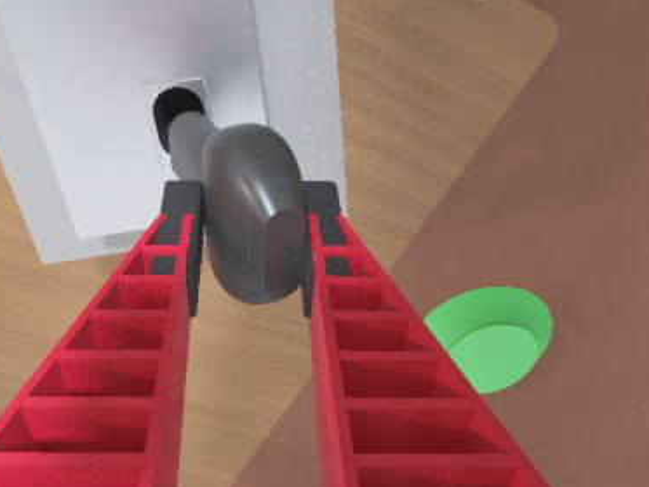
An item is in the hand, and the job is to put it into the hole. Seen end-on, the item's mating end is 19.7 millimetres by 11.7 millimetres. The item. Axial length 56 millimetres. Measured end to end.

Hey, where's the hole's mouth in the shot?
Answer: [181, 124]
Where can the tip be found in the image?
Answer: [189, 144]
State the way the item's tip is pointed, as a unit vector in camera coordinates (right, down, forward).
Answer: [-0.41, -0.46, 0.79]
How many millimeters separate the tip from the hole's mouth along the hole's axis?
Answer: 12.5 mm
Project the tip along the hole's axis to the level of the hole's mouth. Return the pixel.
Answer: [190, 125]
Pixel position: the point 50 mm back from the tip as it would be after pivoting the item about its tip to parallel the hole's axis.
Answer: [185, 257]
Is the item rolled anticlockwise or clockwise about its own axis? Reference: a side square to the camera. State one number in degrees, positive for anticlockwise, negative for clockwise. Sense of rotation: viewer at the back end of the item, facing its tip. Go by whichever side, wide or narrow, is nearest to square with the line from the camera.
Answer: -34
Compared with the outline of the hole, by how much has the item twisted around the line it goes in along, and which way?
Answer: Clockwise, 8°.
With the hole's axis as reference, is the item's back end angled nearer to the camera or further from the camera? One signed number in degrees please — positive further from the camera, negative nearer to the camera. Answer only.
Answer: -4
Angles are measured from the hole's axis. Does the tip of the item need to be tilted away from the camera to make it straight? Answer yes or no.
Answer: no
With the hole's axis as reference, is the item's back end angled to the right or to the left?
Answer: right
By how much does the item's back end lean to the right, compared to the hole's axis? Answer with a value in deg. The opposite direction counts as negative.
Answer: 20
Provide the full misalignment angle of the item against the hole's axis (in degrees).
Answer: 20°
